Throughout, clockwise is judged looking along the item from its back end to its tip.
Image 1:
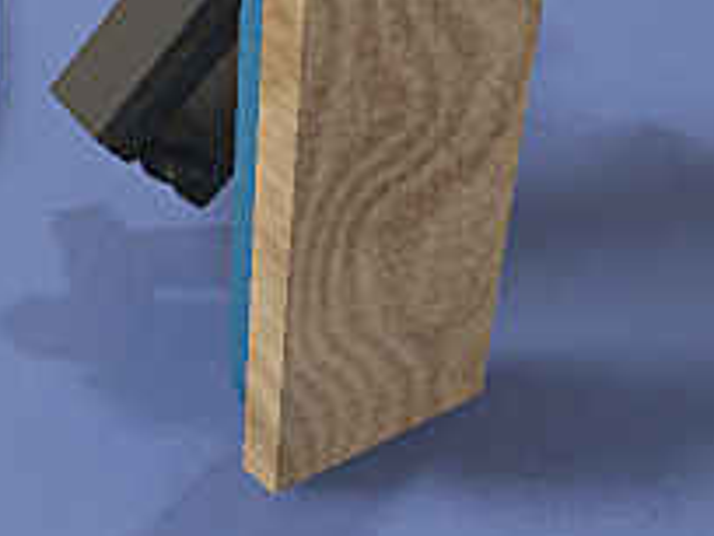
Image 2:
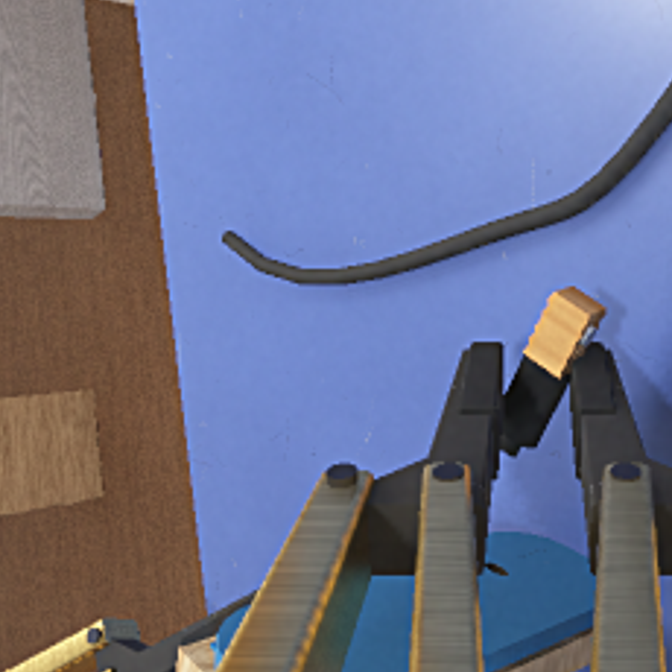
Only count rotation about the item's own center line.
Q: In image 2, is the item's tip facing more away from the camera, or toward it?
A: away
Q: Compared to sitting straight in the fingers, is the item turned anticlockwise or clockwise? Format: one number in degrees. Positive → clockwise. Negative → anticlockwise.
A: 32
